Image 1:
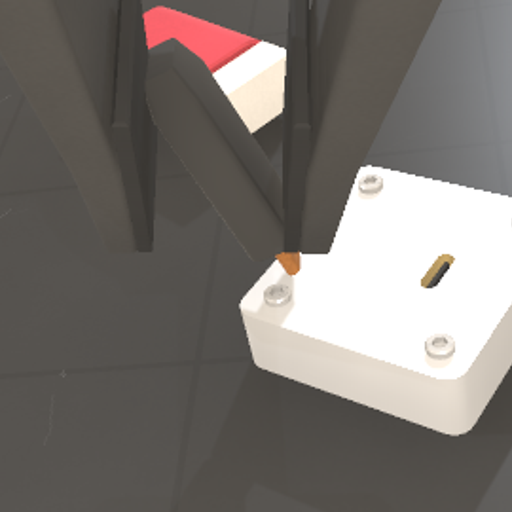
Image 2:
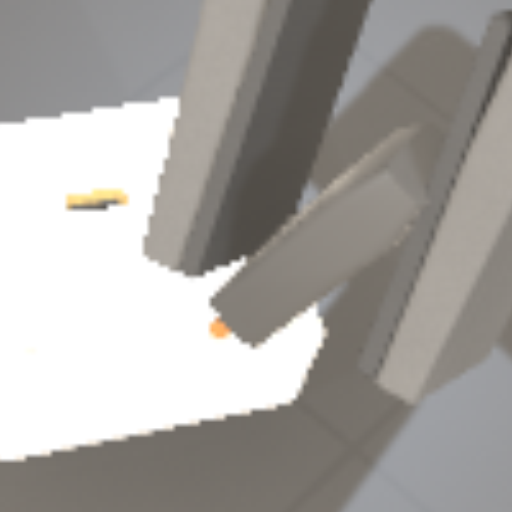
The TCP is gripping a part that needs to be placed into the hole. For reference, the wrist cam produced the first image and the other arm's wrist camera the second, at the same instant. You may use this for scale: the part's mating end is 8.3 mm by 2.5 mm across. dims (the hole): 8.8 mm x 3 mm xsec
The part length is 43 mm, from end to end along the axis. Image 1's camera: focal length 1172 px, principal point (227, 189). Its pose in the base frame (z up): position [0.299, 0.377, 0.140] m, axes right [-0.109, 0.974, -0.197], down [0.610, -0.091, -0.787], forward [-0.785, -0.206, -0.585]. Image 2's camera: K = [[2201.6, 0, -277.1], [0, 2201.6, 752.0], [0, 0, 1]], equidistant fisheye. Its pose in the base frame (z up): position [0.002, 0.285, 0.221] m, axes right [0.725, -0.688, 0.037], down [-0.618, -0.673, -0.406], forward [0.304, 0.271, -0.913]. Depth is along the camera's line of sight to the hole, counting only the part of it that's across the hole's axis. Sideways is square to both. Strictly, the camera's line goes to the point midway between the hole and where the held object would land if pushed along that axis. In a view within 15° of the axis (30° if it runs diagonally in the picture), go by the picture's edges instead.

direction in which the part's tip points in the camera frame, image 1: [0.49, 0.71, 0.51]
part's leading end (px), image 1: (294, 259)
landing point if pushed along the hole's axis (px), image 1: (296, 270)
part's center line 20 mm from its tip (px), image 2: (313, 251)
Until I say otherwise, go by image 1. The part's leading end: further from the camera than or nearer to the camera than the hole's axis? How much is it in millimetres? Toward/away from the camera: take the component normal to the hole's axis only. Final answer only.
further, 6 mm
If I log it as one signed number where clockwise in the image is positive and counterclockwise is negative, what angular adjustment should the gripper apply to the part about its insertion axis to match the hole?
33.6°
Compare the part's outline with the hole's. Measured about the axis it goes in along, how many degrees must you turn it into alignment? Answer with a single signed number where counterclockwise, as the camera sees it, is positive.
-33.6 degrees
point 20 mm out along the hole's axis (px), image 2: (126, 94)
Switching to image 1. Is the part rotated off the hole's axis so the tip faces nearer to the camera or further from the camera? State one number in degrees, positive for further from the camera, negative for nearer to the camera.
-0.8
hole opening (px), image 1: (437, 270)
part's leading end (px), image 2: (230, 317)
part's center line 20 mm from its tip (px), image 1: (235, 173)
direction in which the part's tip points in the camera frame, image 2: [-0.26, 0.20, 0.94]
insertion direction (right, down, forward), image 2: [-0.04, 0.41, 0.91]
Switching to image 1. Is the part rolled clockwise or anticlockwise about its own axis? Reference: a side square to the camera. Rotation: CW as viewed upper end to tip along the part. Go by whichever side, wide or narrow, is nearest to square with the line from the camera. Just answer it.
clockwise
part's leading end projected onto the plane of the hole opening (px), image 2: (225, 329)
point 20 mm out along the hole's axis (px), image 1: (425, 172)
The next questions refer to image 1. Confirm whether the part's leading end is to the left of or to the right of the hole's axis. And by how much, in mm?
left, 23 mm
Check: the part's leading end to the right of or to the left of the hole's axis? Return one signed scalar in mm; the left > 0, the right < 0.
23
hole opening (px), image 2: (96, 200)
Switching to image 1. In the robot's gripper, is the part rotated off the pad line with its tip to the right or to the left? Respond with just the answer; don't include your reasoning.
right
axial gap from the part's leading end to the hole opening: 3 mm
